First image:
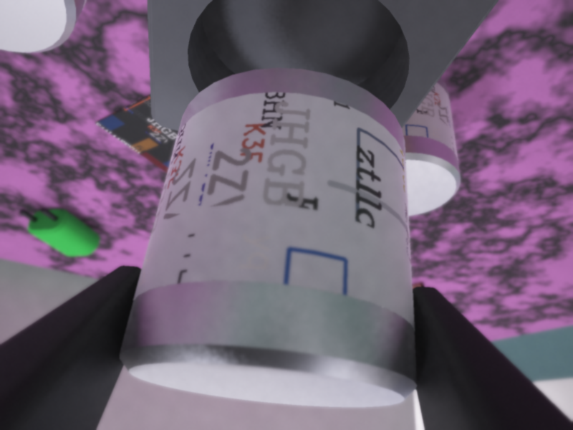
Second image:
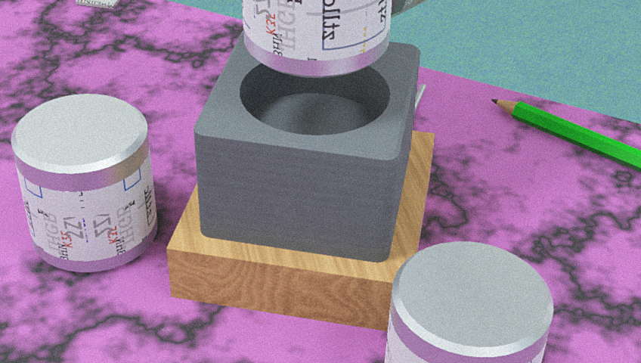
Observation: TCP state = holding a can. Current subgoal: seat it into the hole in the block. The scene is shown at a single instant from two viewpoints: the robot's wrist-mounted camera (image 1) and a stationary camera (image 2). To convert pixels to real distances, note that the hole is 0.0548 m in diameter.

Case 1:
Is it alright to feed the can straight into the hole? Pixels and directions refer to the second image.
Yes. It's lined up and straight, so slide it straight in.
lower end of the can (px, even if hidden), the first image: [291, 146]
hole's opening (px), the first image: [297, 76]
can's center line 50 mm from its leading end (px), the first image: [268, 372]
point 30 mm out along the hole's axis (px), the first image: [288, 175]
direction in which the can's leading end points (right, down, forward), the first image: [0.09, -0.88, 0.47]
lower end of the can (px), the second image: [316, 41]
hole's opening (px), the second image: [314, 91]
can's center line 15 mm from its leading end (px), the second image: [316, 3]
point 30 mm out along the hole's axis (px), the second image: [316, 17]
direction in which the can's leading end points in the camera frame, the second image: [-0.01, 0.78, 0.63]
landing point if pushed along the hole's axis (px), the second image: [315, 92]
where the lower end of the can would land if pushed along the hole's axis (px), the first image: [297, 79]
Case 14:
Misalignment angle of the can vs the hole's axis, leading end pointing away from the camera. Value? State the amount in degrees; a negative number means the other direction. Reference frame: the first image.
-0.3
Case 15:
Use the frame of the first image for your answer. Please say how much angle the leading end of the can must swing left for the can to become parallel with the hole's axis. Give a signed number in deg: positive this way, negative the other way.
1.1
